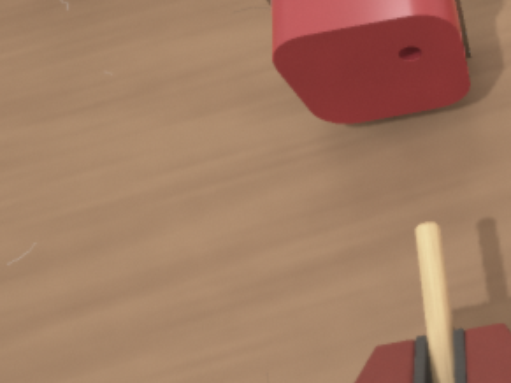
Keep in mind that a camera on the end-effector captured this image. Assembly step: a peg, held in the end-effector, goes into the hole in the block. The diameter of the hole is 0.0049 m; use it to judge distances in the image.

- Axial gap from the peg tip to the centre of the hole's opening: 40.0 mm

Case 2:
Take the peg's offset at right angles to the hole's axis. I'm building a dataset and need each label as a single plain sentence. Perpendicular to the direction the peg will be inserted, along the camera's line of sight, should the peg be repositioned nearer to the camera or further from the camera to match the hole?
It should be repositioned further from the camera.
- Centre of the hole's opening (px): (410, 53)
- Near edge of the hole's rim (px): (409, 47)
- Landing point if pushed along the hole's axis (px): (403, 43)

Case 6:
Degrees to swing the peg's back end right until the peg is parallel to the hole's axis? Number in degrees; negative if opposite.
0
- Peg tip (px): (427, 225)
